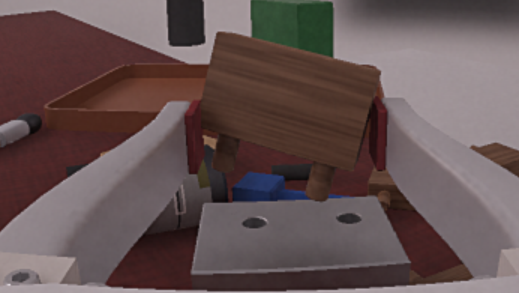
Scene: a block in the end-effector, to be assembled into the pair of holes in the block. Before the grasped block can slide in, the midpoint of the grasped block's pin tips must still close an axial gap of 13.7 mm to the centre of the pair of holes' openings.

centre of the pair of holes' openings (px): (302, 220)
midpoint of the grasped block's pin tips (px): (268, 183)
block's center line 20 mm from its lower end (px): (284, 116)
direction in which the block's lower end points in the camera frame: [-0.23, 0.97, 0.10]
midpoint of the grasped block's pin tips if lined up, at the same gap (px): (301, 178)
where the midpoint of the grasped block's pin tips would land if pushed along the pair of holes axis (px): (269, 226)
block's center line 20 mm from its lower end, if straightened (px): (266, 116)
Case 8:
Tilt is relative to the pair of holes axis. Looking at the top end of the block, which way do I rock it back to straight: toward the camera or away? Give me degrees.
Toward the camera, 6.3°
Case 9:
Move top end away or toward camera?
toward
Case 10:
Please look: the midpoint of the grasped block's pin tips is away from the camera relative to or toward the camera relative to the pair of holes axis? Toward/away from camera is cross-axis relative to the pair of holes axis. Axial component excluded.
toward
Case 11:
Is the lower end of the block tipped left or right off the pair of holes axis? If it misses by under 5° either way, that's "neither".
left
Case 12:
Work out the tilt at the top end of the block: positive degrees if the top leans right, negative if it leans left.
+14.6°
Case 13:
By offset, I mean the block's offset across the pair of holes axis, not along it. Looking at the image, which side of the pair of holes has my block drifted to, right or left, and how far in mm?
Left, 10 mm
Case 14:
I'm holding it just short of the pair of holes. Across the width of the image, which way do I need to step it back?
To the right.
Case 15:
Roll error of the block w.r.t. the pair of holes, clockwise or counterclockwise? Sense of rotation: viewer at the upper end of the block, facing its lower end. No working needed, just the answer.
clockwise
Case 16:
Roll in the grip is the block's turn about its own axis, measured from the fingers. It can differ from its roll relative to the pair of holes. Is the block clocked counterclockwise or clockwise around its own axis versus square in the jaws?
clockwise
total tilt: 15.9°
